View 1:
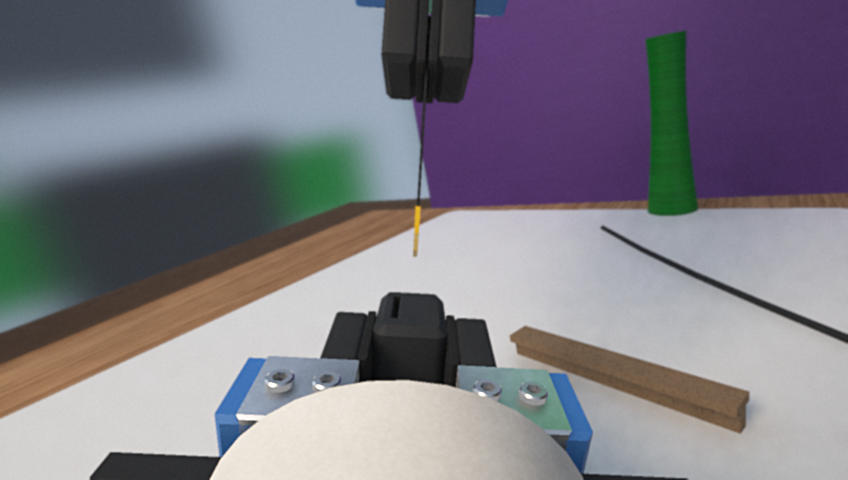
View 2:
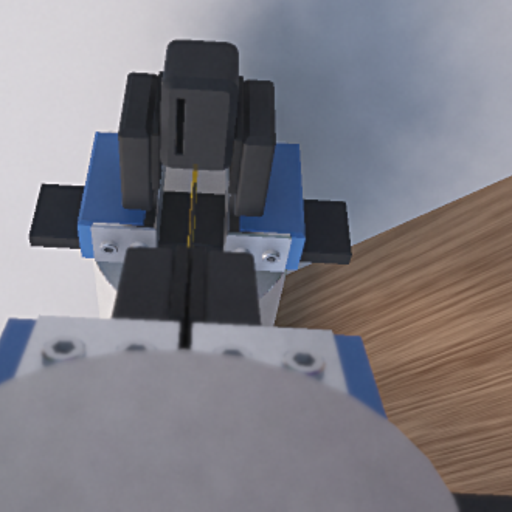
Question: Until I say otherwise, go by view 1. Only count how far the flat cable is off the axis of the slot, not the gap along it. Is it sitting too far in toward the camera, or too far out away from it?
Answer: Too far in toward the camera
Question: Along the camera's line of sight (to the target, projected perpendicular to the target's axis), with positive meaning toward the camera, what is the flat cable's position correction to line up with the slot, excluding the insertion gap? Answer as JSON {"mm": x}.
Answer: {"mm": -7}
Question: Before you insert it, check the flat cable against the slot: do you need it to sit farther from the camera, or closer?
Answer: Farther
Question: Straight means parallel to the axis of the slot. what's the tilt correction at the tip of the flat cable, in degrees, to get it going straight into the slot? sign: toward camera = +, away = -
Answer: -19°
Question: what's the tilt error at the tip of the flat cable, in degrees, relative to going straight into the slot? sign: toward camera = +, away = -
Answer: +19°
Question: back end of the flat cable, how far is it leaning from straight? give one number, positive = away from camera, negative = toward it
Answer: +19°
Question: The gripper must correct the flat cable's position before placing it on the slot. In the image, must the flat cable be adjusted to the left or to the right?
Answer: To the left
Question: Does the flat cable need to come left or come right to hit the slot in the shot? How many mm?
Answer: Left, 4 mm
